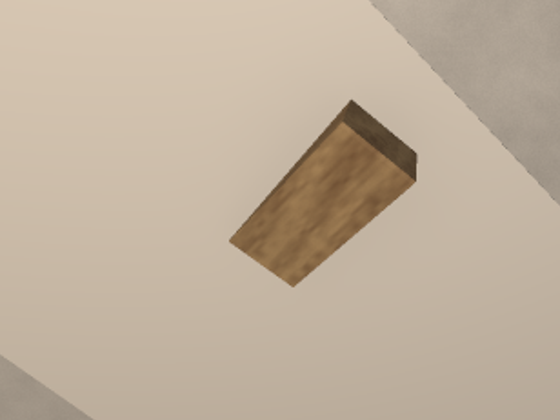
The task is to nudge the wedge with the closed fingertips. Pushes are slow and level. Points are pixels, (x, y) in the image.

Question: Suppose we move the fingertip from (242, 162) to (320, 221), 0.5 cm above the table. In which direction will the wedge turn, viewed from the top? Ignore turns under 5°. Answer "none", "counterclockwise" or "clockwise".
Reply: counterclockwise
